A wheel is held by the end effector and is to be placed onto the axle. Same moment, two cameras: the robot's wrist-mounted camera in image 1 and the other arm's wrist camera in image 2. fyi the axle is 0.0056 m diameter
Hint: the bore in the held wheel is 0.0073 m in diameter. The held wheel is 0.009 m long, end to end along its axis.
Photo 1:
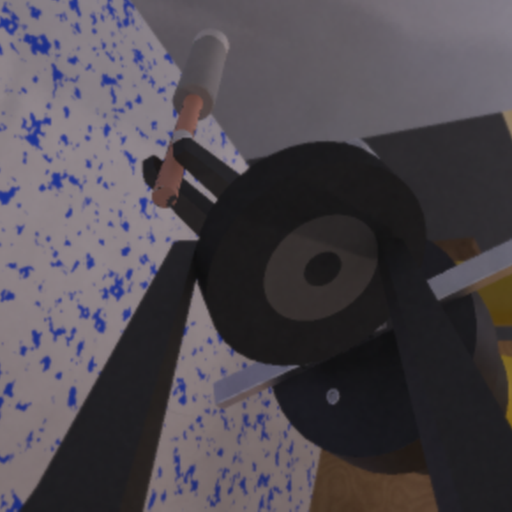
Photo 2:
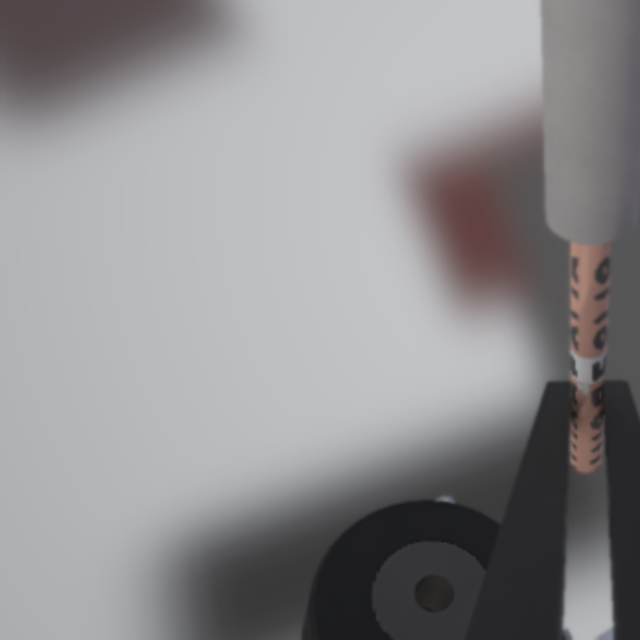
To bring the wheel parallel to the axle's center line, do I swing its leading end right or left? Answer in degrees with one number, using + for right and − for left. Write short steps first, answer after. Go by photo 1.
Leading end at [303, 240]
10 mm back along its center line: [324, 271]
If it were straight, that would be at [305, 273]
The difference has a component of 19.2 px right
At about 5.63 px/mm, that's 19.2 / 5.63 = 3.4 mm
Its rear end leans asin(3.4 / 10) = 20° that way, so its leading end points left
Answer: 20

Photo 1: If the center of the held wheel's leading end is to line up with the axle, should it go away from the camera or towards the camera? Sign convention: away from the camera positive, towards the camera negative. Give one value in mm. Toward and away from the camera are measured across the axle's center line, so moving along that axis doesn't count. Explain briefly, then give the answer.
Photo 1: leading end at [303, 240], axle at [164, 197]
Photo 2: leading end at [434, 592], axle at [586, 458]
Let g be the gap along the axis, d the offset away from photo 1's camera, and s the offset to the right in photo 1
s ≈ 29.2 mm
In photo 1 it looks 0.8 mm out along the axis: 0.53 g + 0.83 d - 0.15 s = 0.8
In photo 2 it looks -26.9 mm across the axis (right is positive): 0.65 d - 0.76 s = -26.9
Solving: g = 21.1 mm, d = -7.2 mm
Answer: 7.2

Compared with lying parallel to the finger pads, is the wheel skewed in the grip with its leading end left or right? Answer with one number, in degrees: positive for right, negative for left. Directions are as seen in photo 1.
-20
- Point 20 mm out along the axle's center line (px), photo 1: [147, 251]
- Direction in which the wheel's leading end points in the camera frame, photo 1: [-0.37, -0.36, 0.86]
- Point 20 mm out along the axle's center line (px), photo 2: [584, 521]
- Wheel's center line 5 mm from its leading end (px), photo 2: [428, 611]
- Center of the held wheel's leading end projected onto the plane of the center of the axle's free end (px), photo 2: [419, 527]
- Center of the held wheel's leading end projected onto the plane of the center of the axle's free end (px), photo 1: [300, 183]

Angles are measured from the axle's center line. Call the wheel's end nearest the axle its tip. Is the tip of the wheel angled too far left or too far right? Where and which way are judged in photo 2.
Too far right
